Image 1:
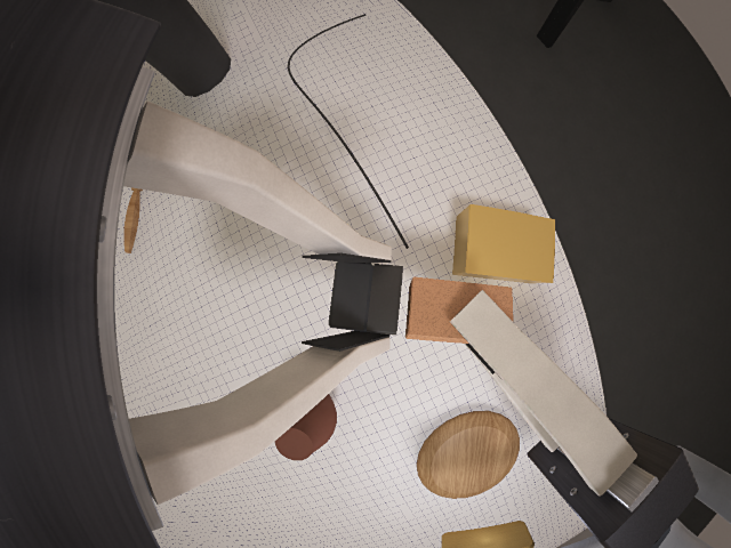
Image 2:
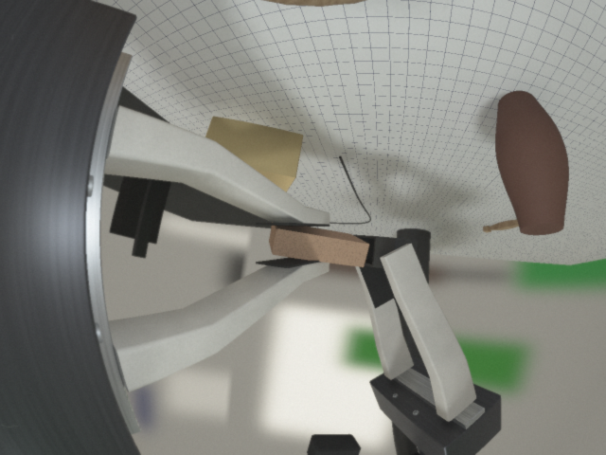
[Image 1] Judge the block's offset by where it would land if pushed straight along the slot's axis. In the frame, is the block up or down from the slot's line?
It's down from the line in the frame.

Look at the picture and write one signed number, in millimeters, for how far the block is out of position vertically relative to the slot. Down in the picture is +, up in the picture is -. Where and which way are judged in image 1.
+3 mm

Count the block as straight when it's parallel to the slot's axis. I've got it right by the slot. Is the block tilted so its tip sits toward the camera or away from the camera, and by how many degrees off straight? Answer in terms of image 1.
Tip toward the camera, 4°

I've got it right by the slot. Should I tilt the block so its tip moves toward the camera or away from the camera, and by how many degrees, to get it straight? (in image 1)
Tip away from the camera, 4°

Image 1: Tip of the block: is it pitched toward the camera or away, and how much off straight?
Toward, 4°
